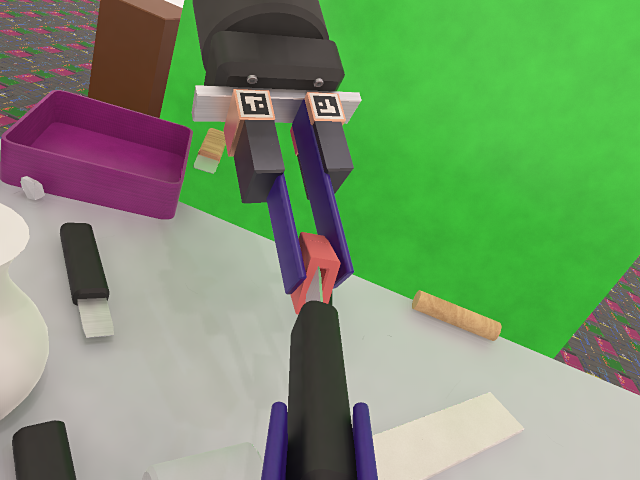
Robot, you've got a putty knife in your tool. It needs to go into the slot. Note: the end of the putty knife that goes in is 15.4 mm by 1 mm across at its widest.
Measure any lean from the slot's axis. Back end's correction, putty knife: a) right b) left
a
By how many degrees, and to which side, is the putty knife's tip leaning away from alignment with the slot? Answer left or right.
9 degrees, right
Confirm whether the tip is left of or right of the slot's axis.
left
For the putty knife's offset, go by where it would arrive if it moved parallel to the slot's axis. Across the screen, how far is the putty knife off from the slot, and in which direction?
0.8 mm to the left
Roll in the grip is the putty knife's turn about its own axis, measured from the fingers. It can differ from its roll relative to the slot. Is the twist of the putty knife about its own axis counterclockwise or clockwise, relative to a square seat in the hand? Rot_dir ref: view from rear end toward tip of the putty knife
clockwise
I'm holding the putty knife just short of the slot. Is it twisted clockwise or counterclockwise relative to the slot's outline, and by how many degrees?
Clockwise, 5 degrees.
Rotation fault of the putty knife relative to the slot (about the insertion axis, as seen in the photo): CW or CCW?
CW
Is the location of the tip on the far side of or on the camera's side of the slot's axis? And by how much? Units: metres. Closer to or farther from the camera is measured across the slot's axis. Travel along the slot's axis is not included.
0.0079 m to the camera's side
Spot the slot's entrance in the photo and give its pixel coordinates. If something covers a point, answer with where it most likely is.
(317, 288)
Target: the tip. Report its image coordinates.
(312, 280)
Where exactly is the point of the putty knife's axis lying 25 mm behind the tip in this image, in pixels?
(313, 313)
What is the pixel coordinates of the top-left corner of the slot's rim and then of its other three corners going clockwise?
(319, 269), (327, 270), (316, 306), (308, 305)
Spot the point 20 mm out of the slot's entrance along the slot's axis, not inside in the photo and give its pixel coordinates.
(327, 312)
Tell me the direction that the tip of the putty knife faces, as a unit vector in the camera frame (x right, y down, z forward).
[-0.03, -0.40, 0.91]
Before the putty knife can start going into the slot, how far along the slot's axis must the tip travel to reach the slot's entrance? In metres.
0.0059 m
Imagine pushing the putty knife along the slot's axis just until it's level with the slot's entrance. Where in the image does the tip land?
(310, 274)
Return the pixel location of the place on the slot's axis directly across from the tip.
(320, 295)
